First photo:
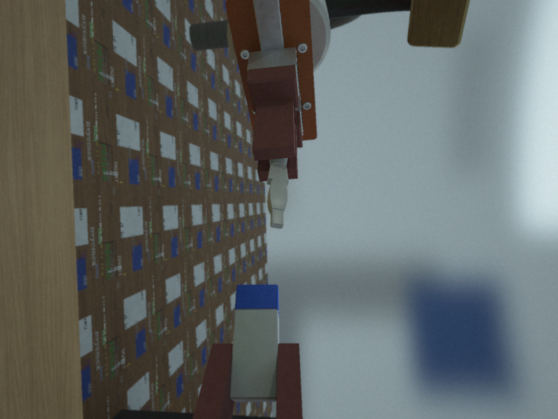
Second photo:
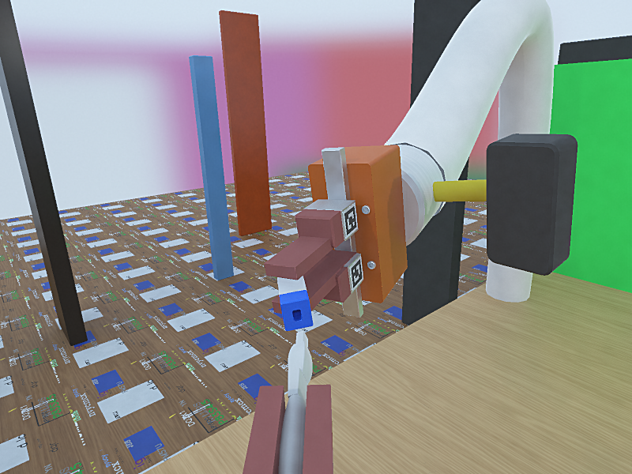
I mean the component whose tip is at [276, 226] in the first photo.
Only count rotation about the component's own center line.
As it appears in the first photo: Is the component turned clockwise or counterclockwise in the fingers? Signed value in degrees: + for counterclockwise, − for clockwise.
-19
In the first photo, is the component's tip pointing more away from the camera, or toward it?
Toward
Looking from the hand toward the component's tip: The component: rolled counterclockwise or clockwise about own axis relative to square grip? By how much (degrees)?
Counterclockwise, 19°
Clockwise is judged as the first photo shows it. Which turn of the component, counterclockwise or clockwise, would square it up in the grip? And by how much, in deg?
Counterclockwise, 19°
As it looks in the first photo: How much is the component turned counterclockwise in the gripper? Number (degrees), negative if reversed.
-19
